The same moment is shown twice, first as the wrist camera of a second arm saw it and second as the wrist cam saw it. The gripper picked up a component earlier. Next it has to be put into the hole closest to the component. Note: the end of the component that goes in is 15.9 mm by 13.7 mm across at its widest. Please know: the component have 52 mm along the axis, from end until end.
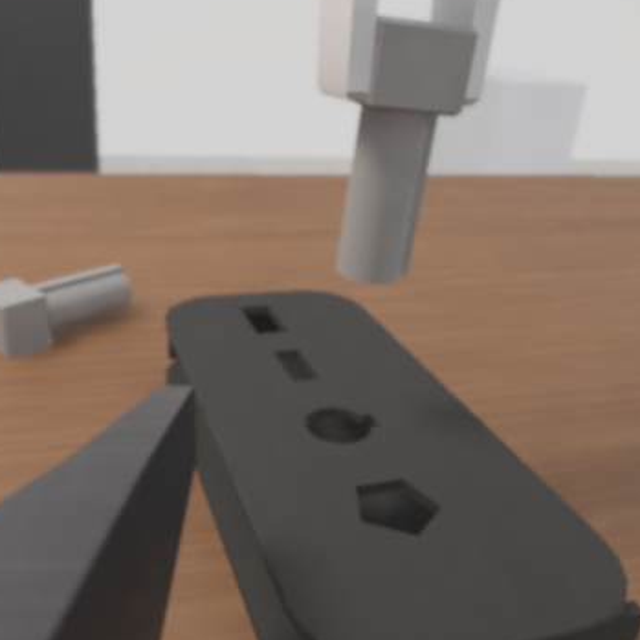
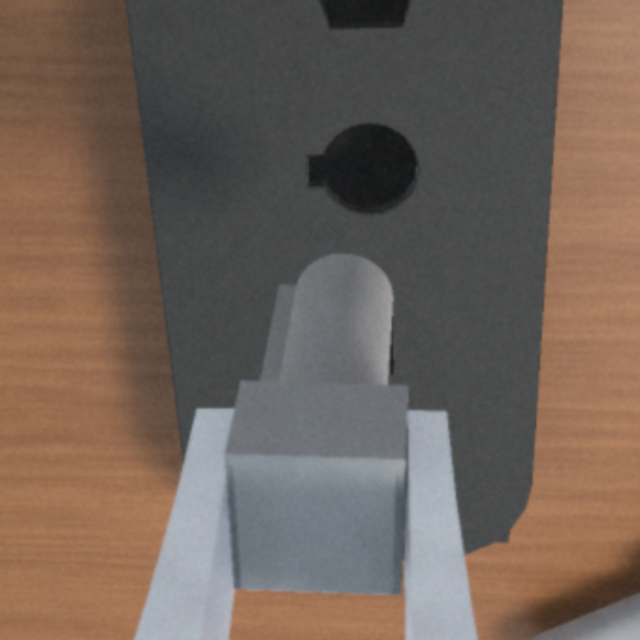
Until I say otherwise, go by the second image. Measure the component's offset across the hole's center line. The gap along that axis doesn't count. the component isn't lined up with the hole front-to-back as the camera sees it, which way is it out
back, away from the camera

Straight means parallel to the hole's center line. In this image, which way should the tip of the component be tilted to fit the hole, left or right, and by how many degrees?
Left, 3 degrees

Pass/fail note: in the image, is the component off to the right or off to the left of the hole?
Off to the left
